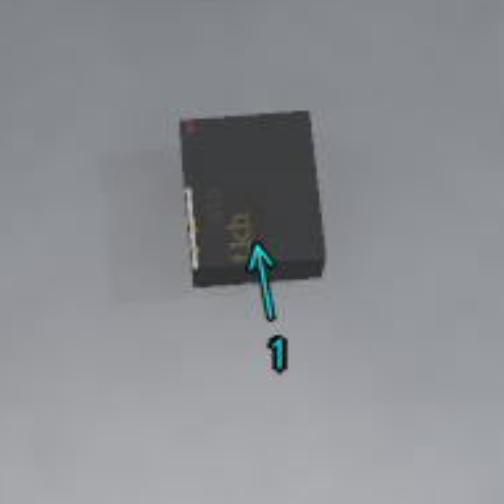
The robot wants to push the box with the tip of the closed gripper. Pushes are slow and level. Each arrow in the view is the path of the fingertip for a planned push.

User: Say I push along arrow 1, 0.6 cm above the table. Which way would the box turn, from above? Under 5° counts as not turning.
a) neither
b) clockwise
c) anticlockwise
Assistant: a

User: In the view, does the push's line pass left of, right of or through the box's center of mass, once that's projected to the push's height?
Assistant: Through it

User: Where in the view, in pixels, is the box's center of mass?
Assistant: [251, 199]
